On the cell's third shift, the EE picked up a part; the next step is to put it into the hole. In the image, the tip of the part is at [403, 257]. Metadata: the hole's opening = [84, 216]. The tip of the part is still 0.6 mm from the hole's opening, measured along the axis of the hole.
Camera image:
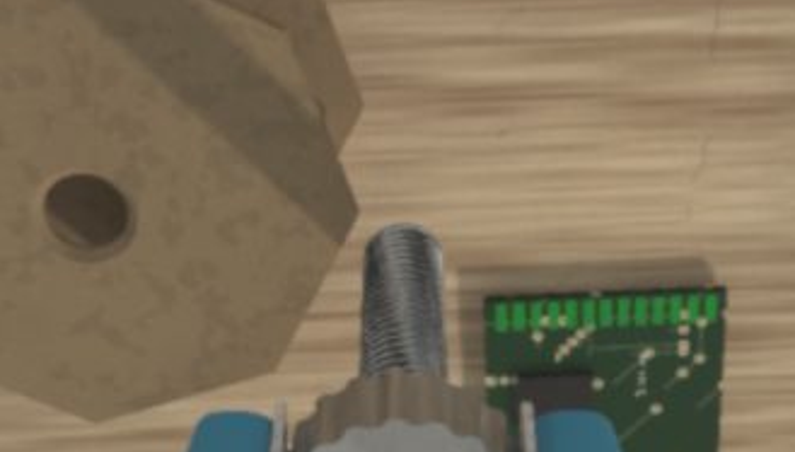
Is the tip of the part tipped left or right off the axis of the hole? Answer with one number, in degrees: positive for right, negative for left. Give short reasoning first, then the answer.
Tip at [403, 257]
30 mm back along its center line: [403, 434]
If it were straight, that would be at [403, 434]
The difference has a component of 0.0 px left
At about 11.93 px/mm, that's 0.0 / 11.93 = 0.0 mm
Its tail end leans asin(0.0 / 30) = 0° that way
Final answer: 0

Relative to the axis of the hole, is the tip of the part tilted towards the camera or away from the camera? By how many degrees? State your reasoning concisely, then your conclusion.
If it were straight, the part would be seen about 29° from end-on
It's seen about 29° from end-on
Its tail end leans 29 - 29 = 0°
Final answer: 0°

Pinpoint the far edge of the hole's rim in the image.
[80, 253]

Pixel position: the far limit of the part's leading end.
[396, 290]

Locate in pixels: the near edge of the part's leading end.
[410, 222]

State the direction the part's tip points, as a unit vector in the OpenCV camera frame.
[0.00, -0.56, 0.83]

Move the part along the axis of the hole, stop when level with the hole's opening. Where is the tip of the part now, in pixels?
[403, 254]
